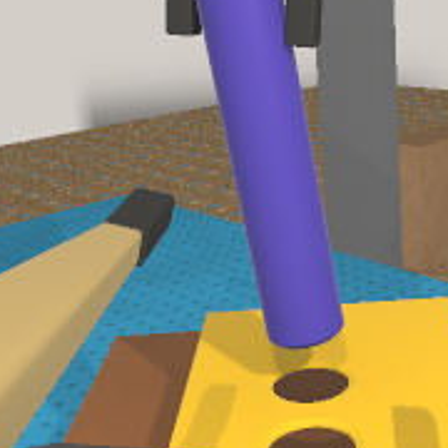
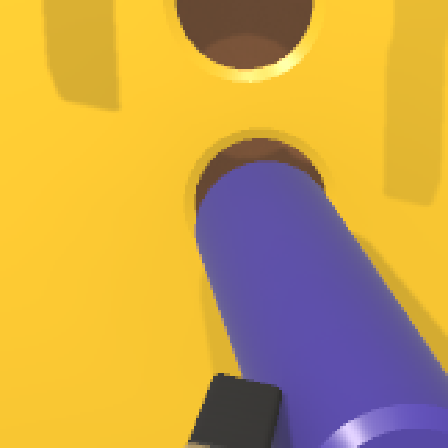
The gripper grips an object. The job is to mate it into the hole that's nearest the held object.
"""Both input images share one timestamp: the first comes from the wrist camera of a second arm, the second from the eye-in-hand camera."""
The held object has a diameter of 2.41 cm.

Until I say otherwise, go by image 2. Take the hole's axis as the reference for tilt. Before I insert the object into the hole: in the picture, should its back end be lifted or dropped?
Lifted
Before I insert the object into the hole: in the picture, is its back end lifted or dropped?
Dropped
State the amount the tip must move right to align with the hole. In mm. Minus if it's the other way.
0.0
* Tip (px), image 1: [307, 335]
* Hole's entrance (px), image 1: [310, 380]
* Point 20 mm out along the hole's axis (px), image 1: [306, 322]
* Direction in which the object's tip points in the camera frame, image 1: [0.17, 0.95, 0.26]
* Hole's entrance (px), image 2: [261, 204]
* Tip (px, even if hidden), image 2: [263, 226]
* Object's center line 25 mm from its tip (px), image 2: [286, 271]
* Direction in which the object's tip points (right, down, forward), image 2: [-0.21, -0.39, 0.90]
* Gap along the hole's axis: 15.8 mm
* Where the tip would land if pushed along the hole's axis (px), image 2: [261, 204]
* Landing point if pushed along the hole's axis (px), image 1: [310, 380]
